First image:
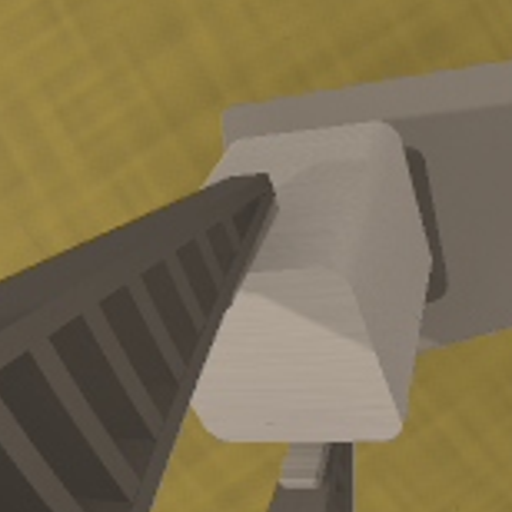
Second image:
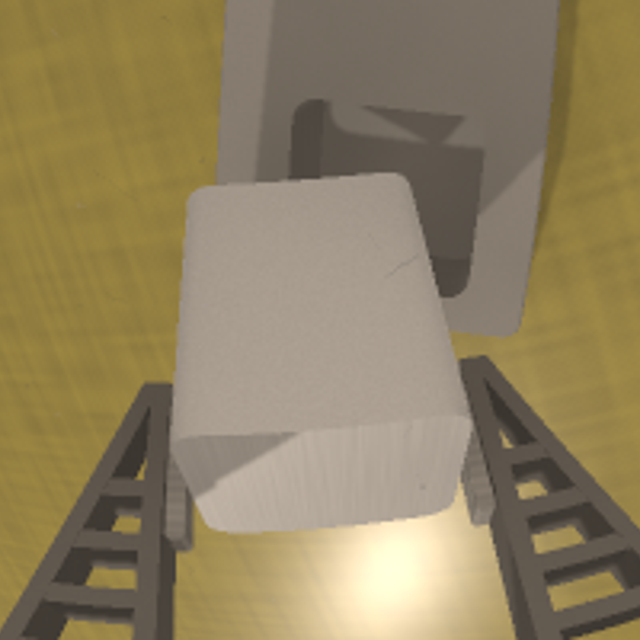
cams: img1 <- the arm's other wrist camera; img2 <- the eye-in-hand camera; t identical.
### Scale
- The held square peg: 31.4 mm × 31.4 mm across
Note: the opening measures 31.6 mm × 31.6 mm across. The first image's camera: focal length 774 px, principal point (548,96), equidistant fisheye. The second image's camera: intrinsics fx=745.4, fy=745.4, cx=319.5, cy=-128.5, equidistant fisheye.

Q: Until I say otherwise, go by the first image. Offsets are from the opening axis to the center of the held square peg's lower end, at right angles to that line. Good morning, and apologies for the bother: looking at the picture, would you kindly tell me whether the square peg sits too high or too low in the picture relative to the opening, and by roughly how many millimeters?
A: Too high, by 6.7 mm
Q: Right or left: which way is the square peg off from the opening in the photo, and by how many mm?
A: Left, 7.1 mm
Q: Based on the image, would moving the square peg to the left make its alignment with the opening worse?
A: Yes
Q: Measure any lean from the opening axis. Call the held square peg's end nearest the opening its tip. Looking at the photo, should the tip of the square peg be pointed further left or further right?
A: It should be pointed further left.
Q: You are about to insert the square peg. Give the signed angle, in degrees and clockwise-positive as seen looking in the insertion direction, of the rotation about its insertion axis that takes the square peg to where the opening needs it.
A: +3°
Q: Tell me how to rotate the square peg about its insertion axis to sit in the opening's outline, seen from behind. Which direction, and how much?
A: Clockwise, 3 degrees
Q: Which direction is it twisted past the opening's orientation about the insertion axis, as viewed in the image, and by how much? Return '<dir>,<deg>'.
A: counterclockwise,3
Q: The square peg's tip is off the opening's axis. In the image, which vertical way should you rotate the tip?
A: Down
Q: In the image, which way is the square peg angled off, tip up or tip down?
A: Tip up
